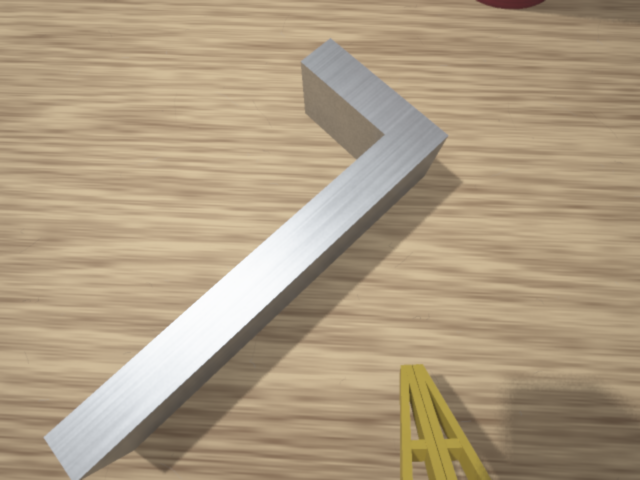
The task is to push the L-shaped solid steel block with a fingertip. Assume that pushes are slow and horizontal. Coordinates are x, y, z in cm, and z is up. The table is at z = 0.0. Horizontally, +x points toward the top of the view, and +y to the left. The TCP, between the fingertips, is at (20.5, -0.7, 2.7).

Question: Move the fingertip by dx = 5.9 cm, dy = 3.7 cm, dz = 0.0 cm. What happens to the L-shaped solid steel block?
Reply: It slides, and turns counterclockwise by about 15° (seen from above).
